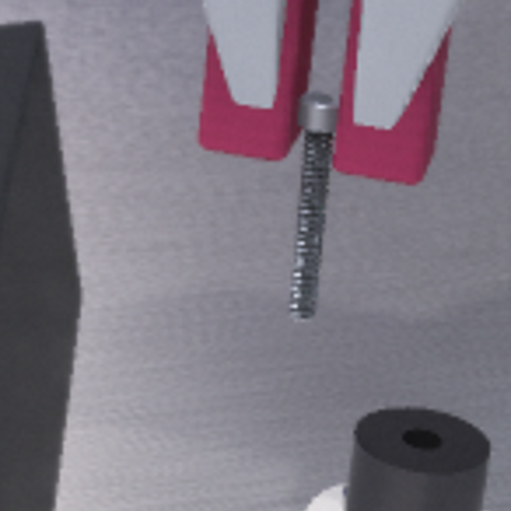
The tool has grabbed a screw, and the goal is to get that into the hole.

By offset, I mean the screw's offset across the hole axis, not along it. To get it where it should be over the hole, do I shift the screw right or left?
right
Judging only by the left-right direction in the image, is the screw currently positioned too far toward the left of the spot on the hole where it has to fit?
Yes
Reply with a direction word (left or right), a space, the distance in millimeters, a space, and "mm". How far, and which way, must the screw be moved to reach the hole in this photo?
right 13.4 mm
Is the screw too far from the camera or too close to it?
Too far from the camera, by 10.8 mm.
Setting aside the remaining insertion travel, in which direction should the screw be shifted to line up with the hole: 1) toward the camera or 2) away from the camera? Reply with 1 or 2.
1
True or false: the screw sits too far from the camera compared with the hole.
True
